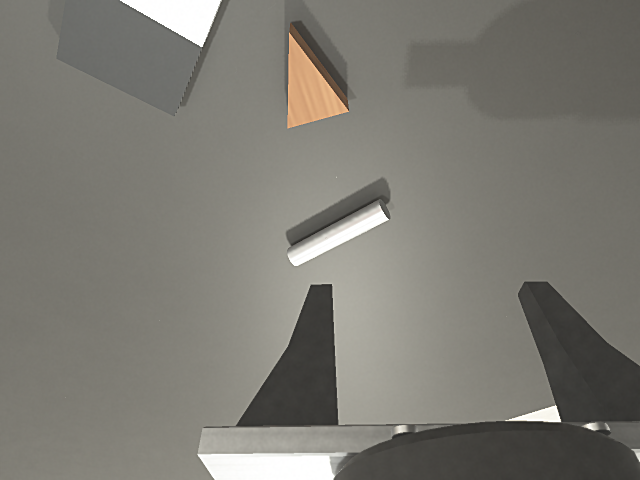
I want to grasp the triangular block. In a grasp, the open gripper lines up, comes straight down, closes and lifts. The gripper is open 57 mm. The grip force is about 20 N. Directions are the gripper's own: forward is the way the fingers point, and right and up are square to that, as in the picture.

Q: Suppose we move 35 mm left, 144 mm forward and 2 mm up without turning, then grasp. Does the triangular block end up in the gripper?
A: Yes

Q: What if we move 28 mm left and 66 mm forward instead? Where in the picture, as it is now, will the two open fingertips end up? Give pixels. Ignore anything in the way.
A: (260, 165) and (397, 163)

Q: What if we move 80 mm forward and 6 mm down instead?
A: (326, 156) and (452, 155)
